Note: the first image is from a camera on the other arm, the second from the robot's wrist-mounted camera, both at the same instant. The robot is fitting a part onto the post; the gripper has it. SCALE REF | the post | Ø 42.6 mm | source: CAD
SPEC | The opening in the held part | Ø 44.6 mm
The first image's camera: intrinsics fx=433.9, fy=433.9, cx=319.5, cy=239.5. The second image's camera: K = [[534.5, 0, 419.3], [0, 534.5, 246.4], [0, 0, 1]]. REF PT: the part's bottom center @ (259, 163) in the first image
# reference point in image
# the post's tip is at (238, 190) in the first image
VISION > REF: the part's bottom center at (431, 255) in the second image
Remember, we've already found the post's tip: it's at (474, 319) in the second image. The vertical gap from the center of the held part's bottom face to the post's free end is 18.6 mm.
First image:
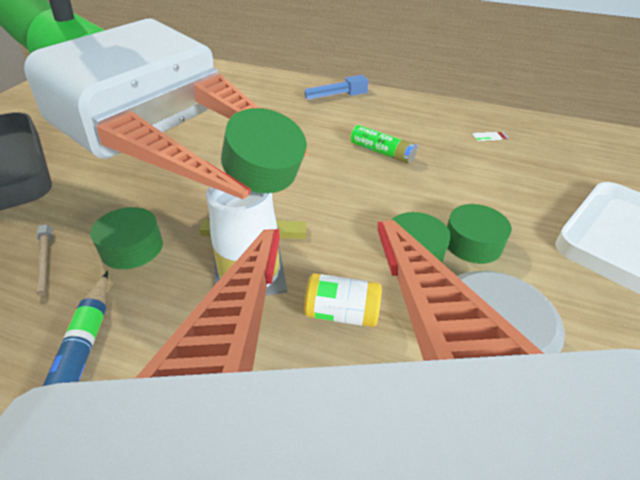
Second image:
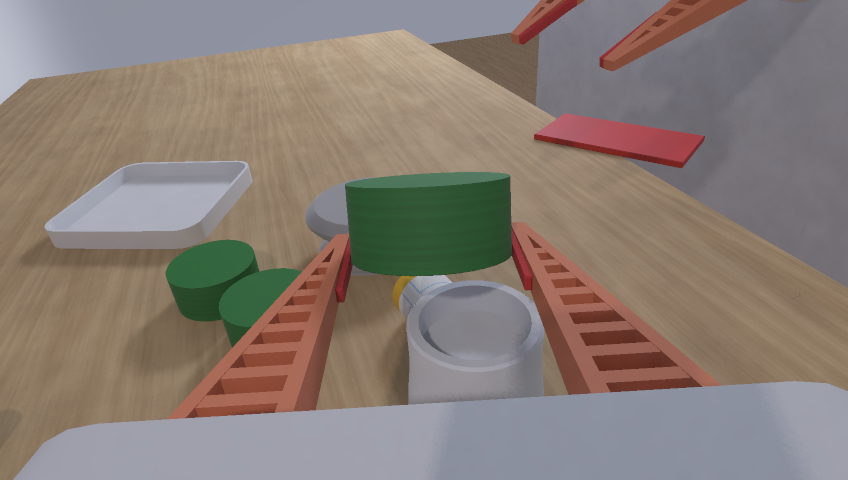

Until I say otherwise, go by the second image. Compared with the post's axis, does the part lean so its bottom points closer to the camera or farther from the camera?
Closer

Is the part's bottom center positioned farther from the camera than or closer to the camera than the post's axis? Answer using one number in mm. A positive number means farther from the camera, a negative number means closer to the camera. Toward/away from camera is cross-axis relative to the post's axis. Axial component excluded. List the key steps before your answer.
The second image: bottom at (431, 255), post at (474, 319)
The first image: bottom at (259, 163), post at (238, 190)
Let g be the gap along the axis, d the offset away from the second image's camera, and s the offset to the right in the second image
s ≈ -12.5 mm
In the second image it looks 19.4 mm out along the axis: 0.76 g + 0.65 d + 0.03 s = 19.4
In the first image it looks 15.6 mm out along the axis: 0.81 g - 0.46 d - 0.37 s = 15.6
Solving: g = 18.5 mm, d = 8.8 mm
=> 8.8

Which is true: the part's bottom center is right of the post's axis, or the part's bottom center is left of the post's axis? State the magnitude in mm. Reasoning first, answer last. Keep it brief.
Bottom at (431, 255), post at (474, 319)
Gap along the axis ≈ 18.6 mm
Pushed straight on, it lands at (434, 303)
Its miss has a component of 39.3 px left
Scale that way ≈ 3.15 px/mm
Offset = 39.3 / 3.15 = 12.5 mm
=> Left, 12.5 mm

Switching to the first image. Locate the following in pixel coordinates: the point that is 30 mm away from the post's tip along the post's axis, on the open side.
(233, 150)

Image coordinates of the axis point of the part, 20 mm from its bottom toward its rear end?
(266, 141)

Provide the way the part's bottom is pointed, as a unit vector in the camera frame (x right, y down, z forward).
[-0.30, 0.53, 0.80]

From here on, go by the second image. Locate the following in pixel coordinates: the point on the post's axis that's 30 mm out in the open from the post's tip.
(473, 237)

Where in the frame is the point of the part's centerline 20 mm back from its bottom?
(428, 190)

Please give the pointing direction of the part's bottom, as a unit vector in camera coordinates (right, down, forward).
[0.06, 0.98, 0.20]

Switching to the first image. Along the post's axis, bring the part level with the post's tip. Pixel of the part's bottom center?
(261, 187)

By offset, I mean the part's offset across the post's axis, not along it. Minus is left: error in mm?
15.1 mm
